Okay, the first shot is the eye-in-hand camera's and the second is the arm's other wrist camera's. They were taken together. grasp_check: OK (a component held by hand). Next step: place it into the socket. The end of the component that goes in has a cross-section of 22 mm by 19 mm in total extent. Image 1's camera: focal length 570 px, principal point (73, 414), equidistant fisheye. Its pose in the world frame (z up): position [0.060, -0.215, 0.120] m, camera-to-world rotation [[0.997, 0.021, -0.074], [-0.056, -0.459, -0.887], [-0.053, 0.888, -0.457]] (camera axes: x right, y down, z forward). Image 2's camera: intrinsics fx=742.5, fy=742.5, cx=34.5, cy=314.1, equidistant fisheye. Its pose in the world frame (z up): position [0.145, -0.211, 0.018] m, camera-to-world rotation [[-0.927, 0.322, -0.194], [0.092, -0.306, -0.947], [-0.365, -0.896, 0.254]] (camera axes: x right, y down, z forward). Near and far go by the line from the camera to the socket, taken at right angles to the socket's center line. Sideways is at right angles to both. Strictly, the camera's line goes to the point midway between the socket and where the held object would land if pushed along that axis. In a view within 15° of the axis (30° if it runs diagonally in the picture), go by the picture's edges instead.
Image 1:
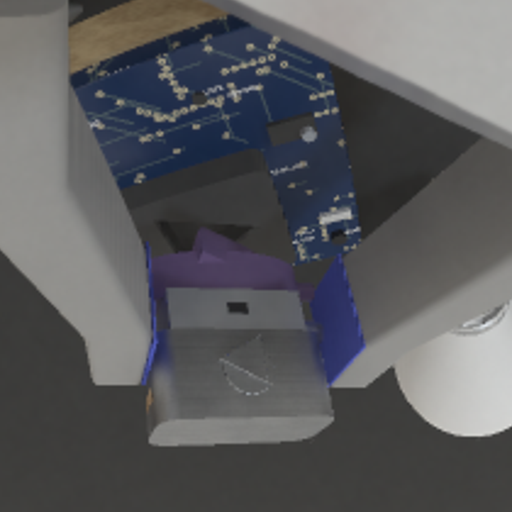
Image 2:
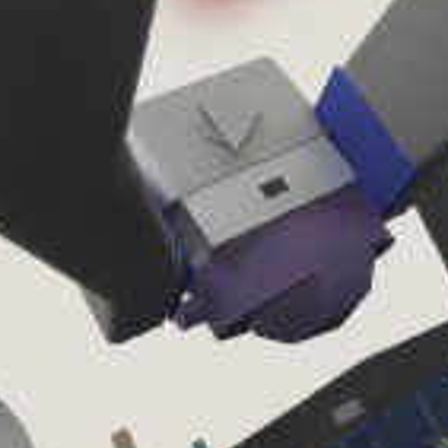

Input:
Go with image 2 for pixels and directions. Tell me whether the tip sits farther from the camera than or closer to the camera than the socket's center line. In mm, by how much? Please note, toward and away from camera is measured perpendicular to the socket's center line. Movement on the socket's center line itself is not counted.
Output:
Closer, 8.7 mm

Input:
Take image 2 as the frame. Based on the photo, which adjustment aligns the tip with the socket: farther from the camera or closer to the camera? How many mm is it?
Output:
Farther, 8.7 mm

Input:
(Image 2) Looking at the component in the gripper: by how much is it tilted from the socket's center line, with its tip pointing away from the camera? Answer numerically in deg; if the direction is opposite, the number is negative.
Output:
-1.2

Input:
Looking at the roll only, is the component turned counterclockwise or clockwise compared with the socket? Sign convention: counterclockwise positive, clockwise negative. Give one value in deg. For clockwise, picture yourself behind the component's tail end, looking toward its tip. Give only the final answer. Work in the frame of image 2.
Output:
-30.1

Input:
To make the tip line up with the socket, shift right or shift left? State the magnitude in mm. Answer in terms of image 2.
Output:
Left, 5.3 mm

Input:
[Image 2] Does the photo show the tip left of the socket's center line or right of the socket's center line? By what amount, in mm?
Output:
Right, 5.3 mm

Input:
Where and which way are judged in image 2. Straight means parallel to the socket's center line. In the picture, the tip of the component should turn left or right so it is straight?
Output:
left

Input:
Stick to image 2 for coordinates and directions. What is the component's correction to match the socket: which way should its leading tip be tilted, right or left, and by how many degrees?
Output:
Left, 2.1 degrees
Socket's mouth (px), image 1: (202, 242)
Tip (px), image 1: (213, 246)
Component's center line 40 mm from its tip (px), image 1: (239, 412)
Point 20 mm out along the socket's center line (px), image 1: (212, 310)
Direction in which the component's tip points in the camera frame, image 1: [-0.03, -0.95, 0.32]
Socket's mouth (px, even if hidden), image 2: (337, 391)
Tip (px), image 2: (334, 321)
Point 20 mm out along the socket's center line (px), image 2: (277, 289)
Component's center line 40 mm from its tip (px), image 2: (199, 130)
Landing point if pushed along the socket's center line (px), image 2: (364, 371)
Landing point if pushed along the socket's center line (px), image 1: (208, 216)

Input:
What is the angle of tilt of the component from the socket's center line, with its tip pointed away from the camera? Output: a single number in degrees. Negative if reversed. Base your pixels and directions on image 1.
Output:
-2.4
